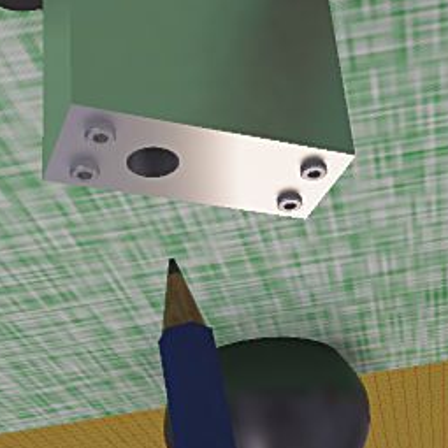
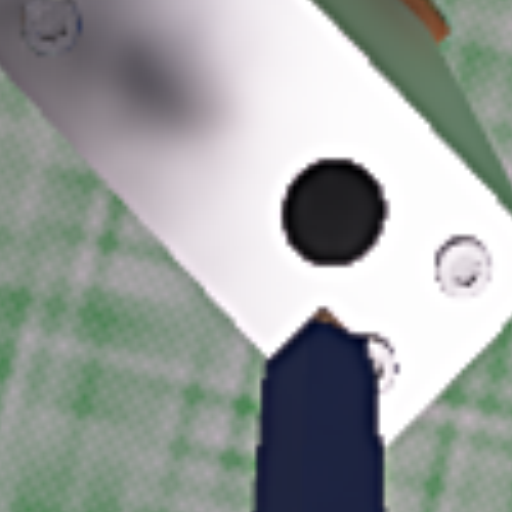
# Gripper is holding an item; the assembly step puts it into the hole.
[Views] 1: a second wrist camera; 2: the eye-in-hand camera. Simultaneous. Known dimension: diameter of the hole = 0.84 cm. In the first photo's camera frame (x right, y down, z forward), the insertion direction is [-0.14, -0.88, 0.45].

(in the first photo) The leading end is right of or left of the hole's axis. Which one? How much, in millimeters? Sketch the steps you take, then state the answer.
Leading end at (171,259), hole at (153,162)
Gap along the axis ≈ 19.1 mm
Pushed straight in, it lands at (165,155)
Its miss has a component of 12.6 px right
Scale that way ≈ 6.38 px/mm
Offset = 12.6 / 6.38 = 2.0 mm
Answer: right, 2.0 mm

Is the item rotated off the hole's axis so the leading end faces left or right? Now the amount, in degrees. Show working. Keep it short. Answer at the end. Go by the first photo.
Leading end at (171,259)
20 mm back along its center line: (193,378)
If it were straight, that would be at (179,382)
The difference has a component of 13.6 px right
At about 7.22 px/mm, that's 13.6 / 7.22 = 1.9 mm
Its rear end leans asin(1.9 / 20) = 5° that way, so its leading end points left
Answer: left, 5 degrees

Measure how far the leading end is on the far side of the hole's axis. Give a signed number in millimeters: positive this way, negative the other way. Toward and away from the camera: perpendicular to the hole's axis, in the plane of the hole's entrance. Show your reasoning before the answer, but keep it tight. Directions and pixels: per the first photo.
The first photo: leading end at (171,259), hole at (153,162)
The second photo: leading end at (323,311), hole at (334,212)
Let g be the gap along the axis, d the offset away from the first photo's camera, and s the offset to the right in the first photo
s ≈ 2.0 mm
In the first photo it looks 14.5 mm out along the axis: 0.82 g + 0.58 d = 14.5
In the second photo it looks 5.8 mm out along the axis: 0.3 g - 0.66 d - 0.69 s = 5.8
Solving: g = 19.2 mm, d = -2.1 mm
Answer: -2.1
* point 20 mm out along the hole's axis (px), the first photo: (159,271)
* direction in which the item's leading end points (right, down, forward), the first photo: [-0.24, -0.85, 0.47]
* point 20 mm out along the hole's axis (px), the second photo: (362,301)
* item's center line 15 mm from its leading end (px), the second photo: (322,390)
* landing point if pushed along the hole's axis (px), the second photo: (299,225)

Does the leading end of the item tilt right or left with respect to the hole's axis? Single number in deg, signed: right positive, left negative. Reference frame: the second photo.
6

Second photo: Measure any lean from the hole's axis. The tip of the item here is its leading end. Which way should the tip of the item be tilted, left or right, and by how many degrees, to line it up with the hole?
Left, 6 degrees

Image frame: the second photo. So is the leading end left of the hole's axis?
yes
